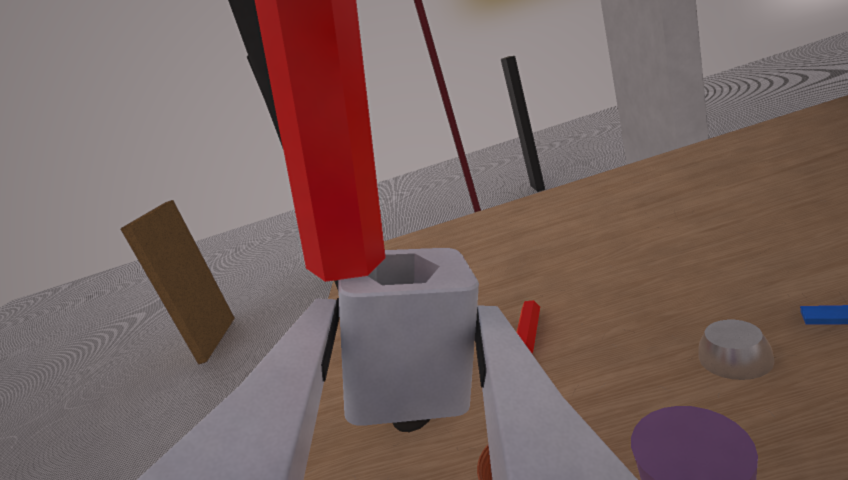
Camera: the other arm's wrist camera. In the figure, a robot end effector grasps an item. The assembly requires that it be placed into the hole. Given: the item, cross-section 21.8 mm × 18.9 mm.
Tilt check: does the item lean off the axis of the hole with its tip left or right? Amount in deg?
6° right

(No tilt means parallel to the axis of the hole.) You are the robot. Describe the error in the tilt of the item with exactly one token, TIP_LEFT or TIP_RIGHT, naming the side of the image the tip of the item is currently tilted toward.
TIP_RIGHT
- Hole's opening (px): x=399, y=268
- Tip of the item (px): x=346, y=263
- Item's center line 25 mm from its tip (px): x=332, y=174
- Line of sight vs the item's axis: 65°
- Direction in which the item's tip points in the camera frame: [0.07, 0.91, 0.40]
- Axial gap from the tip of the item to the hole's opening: 1 mm
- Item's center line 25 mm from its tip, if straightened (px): x=342, y=173
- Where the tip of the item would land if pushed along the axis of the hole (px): x=346, y=267
